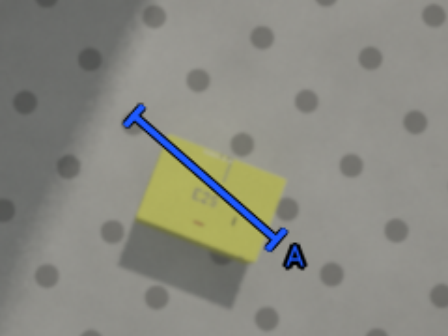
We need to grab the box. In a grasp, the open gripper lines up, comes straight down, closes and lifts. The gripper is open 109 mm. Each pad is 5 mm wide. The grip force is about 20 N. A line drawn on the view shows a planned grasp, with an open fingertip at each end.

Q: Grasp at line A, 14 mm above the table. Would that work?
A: Yes
